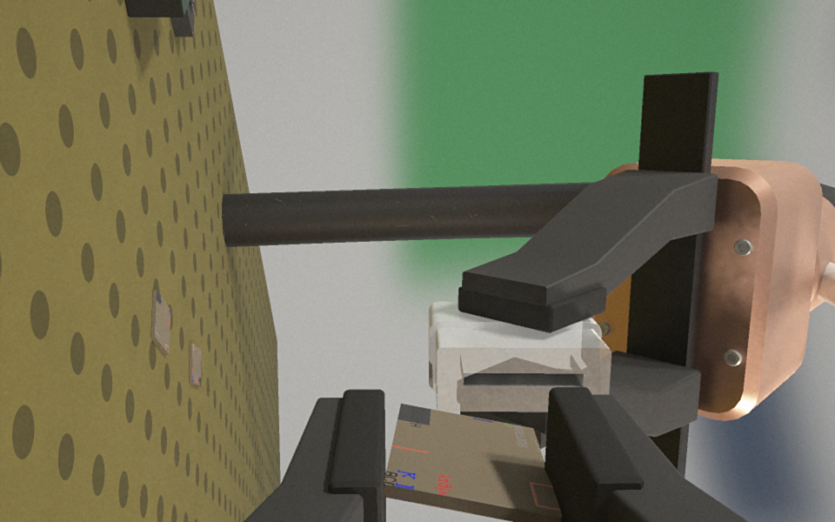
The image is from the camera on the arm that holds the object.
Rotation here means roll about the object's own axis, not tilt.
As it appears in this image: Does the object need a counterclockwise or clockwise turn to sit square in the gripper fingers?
Counterclockwise
